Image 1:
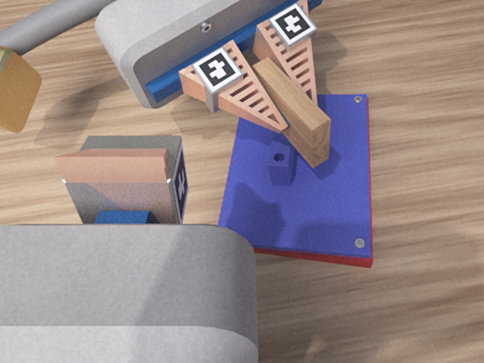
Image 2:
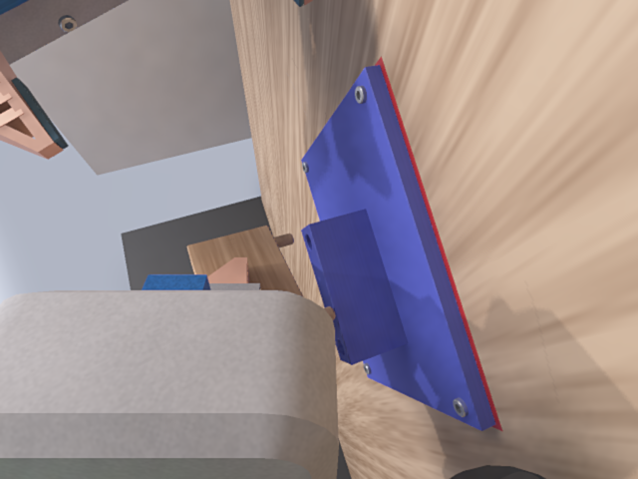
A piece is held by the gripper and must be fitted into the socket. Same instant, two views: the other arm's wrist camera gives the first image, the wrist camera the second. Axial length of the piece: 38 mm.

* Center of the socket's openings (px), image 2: x=324, y=294
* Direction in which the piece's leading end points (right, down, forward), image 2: [0.92, -0.25, 0.31]

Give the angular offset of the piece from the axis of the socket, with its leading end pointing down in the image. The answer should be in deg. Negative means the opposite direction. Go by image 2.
+0.2
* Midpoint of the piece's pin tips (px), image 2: x=311, y=272

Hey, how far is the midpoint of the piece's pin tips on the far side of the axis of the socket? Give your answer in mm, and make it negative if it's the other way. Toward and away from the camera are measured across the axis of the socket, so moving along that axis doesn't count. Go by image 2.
+6.0

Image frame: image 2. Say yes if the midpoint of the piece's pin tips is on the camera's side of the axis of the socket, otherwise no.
No
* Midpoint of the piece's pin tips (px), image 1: x=293, y=140
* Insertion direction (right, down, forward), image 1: [0.17, 0.49, 0.85]
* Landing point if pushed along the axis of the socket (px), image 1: x=293, y=141
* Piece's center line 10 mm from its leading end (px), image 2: x=284, y=280
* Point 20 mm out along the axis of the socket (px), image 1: x=279, y=103
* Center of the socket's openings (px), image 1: x=282, y=128
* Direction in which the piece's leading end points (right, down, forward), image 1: [0.19, 0.49, 0.85]

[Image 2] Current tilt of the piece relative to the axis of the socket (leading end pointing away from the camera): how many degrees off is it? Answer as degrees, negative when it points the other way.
+0.8

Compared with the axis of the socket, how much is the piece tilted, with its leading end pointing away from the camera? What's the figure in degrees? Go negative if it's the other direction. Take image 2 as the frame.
+0.8

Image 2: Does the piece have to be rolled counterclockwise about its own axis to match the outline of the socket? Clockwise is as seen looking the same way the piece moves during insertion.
No

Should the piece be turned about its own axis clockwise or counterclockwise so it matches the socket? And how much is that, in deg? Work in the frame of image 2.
38.5 degrees clockwise

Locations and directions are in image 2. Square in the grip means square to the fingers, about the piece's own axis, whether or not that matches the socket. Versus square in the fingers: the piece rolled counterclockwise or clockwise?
Clockwise
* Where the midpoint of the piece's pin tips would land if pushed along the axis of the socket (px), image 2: x=312, y=272
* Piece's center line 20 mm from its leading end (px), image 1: x=290, y=116
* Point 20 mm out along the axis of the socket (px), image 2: x=267, y=313
